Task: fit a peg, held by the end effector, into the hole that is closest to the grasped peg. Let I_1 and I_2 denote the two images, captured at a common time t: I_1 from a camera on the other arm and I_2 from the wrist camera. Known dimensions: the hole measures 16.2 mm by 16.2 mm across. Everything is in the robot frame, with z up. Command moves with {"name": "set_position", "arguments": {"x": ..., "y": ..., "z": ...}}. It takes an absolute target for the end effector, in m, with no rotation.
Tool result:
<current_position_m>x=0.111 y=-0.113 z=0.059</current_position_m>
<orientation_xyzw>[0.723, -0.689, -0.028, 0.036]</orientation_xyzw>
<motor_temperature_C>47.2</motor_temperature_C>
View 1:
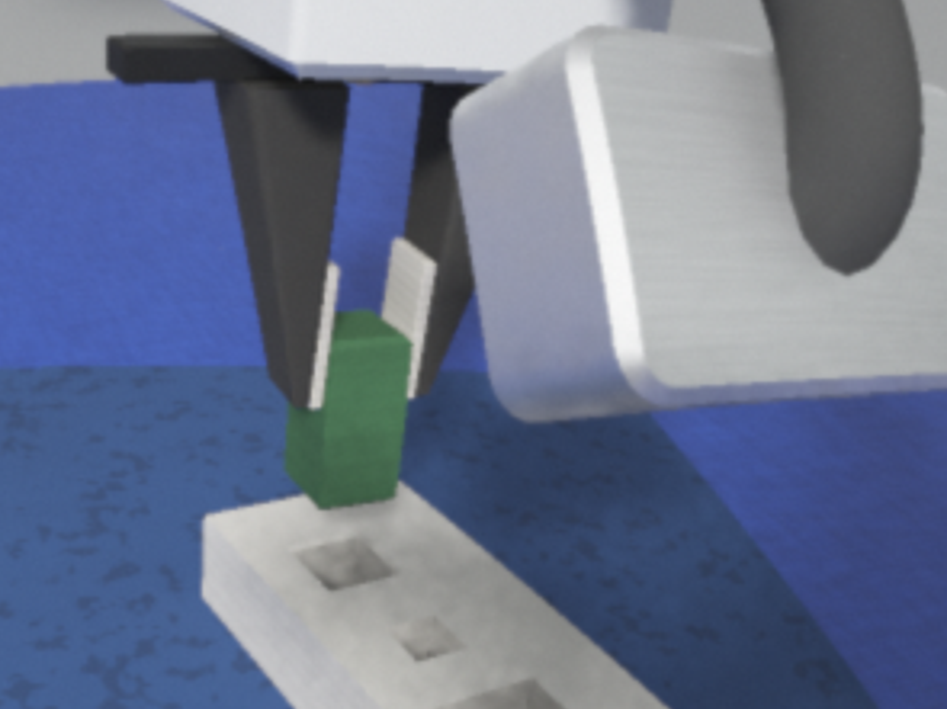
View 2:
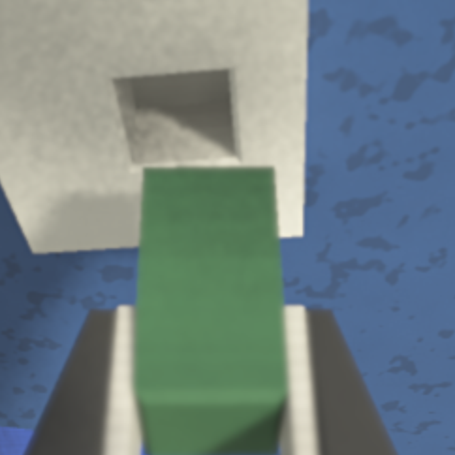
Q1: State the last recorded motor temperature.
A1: 47.2 C

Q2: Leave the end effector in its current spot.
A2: {"name": "set_position", "arguments": {"x": 0.111, "y": -0.113, "z": 0.059}}

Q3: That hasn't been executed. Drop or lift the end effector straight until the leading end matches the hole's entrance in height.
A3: {"name": "set_position", "arguments": {"x": 0.111, "y": -0.113, "z": 0.041}}
